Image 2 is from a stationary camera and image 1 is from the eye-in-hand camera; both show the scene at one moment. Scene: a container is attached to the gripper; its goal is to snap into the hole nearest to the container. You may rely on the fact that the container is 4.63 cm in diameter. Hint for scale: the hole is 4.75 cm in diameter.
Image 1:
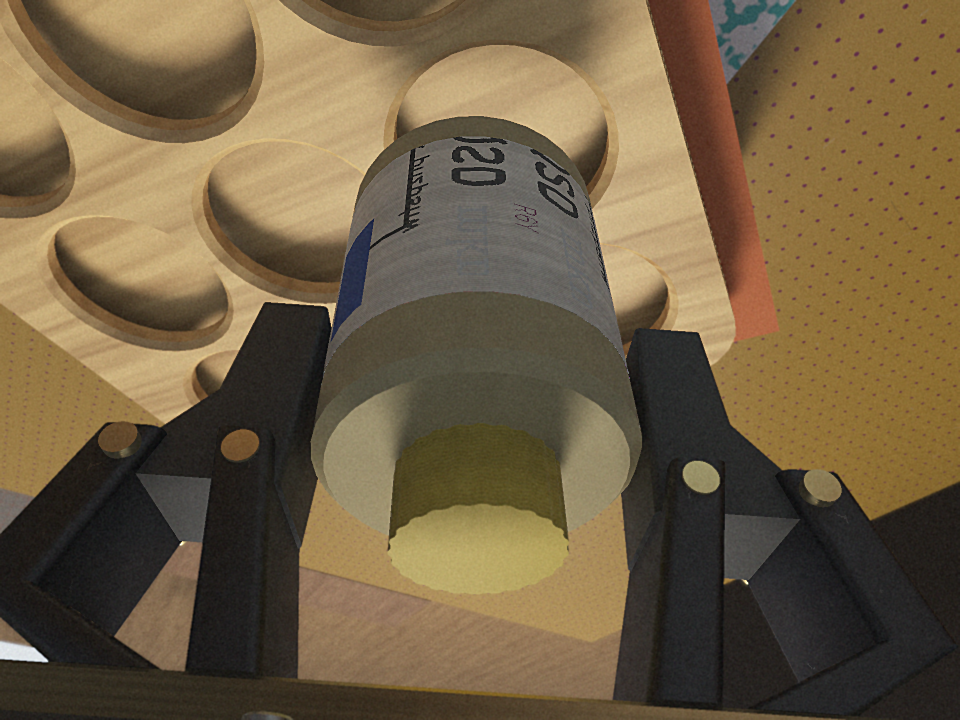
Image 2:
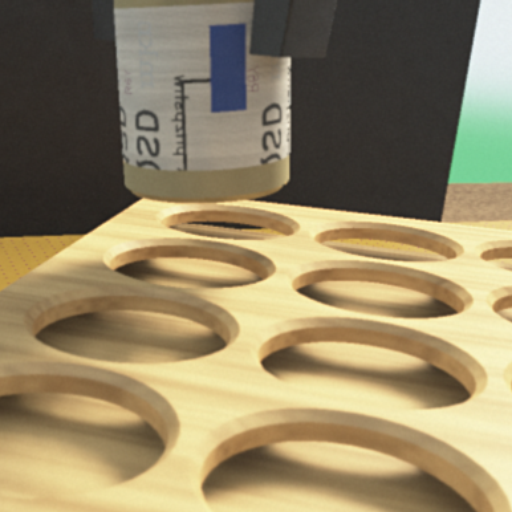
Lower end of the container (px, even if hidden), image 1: [473, 221]
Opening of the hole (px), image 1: [500, 155]
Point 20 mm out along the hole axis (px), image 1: [496, 213]
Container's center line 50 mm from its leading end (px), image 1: [476, 415]
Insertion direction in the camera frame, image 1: [0.05, -0.77, 0.64]
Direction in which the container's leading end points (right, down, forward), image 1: [-0.02, -0.72, 0.69]
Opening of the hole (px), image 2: [189, 260]
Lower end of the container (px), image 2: [206, 186]
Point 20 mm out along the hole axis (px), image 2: [194, 194]
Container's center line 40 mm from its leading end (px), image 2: [202, 38]
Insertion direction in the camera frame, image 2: [-0.05, 0.93, 0.35]
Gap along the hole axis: 0.0232 m
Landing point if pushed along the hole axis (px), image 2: [200, 264]
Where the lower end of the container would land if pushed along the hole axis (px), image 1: [479, 153]

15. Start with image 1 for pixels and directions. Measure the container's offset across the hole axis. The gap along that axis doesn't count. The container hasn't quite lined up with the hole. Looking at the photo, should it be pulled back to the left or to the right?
It should be pulled back to the right.

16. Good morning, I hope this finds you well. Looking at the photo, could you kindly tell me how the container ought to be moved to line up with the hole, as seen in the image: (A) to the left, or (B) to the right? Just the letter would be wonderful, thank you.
B

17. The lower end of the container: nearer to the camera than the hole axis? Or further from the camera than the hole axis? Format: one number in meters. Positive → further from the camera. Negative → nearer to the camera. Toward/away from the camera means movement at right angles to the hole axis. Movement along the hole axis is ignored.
0.0000

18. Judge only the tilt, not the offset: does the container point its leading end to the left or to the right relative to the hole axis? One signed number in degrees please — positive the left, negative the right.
3.9

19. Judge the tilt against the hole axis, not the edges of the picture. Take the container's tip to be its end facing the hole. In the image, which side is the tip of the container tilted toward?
Left

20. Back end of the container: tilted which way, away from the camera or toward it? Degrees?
Toward the camera, 4.3°

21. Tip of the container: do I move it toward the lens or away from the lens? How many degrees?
Toward the lens, 4.3°

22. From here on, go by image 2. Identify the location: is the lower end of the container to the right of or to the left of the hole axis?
Right

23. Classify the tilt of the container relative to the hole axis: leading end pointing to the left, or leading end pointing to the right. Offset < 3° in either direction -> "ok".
Right

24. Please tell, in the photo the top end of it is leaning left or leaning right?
left
